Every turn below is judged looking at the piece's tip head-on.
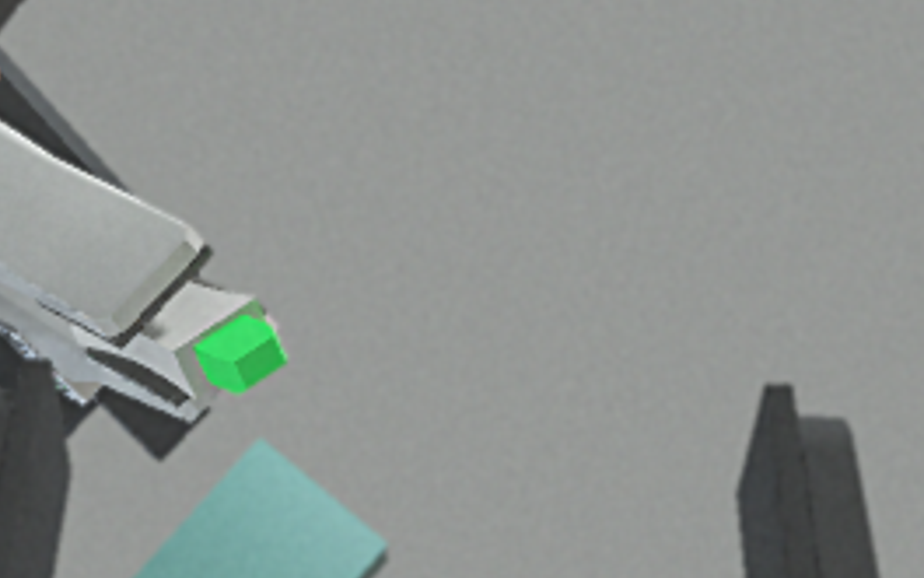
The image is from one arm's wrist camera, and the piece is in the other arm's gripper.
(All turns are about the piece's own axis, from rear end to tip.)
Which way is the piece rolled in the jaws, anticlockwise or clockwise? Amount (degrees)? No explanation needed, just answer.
15.7° clockwise
